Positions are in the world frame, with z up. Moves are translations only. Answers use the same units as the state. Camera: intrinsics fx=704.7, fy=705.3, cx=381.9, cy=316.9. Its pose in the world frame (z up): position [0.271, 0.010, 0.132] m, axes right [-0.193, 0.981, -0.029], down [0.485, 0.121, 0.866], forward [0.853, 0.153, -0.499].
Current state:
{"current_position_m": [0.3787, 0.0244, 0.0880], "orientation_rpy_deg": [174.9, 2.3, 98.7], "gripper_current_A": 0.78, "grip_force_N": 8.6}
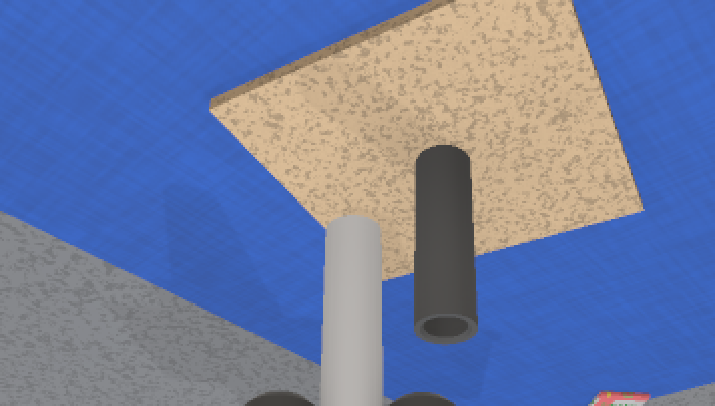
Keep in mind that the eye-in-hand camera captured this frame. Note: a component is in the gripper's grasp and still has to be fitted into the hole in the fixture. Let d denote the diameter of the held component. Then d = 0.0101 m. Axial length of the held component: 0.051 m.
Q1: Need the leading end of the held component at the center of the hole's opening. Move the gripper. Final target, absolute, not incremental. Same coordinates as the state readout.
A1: [0.4110, 0.0510, 0.0876]
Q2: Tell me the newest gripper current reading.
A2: 0.78 A
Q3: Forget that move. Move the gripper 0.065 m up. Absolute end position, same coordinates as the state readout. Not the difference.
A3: [0.3787, 0.0244, 0.1530]
